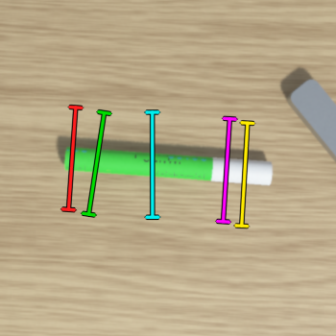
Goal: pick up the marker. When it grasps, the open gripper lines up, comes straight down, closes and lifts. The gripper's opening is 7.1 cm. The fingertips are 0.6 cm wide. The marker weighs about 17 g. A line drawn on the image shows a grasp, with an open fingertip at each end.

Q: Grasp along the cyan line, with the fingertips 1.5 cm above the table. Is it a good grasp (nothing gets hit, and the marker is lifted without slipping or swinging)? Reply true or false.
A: false
